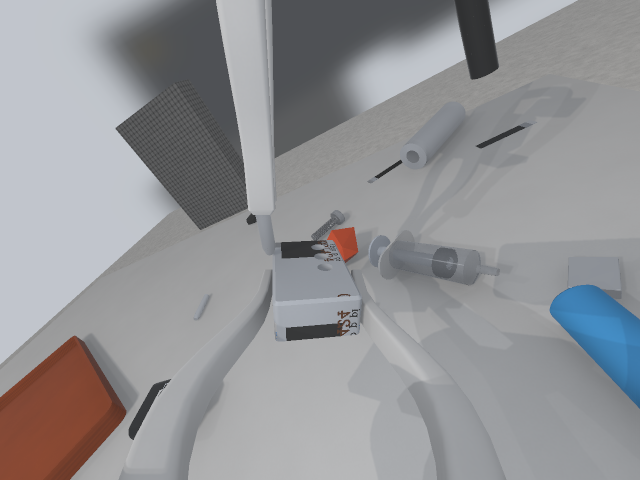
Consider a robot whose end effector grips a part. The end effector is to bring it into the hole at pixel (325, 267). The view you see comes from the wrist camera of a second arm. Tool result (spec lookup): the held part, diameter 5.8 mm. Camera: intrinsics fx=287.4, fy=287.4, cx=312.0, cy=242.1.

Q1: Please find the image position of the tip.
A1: [270, 252]
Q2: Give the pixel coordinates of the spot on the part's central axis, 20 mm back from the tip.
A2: [263, 217]
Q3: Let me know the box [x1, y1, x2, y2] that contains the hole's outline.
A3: [317, 263, 332, 270]
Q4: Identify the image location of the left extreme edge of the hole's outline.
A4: [317, 267]
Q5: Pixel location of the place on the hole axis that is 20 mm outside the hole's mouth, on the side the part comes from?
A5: [325, 220]
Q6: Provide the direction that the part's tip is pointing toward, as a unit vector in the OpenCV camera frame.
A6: [0.03, 0.71, 0.70]
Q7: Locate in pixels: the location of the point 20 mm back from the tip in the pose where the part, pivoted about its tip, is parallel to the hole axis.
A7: [267, 208]
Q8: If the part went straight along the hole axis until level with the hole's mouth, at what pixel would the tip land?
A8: [270, 254]
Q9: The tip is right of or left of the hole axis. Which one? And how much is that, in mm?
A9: Left, 23 mm
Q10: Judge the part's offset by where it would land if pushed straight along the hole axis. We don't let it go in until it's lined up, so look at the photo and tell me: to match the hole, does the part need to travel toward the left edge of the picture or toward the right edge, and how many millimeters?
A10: Toward the right edge, 23 mm
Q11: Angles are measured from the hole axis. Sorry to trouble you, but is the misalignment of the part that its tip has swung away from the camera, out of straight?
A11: Yes
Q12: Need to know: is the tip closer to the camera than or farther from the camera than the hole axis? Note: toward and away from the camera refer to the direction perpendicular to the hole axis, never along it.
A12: Farther
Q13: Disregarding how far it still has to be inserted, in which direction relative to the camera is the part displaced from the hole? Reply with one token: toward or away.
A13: away
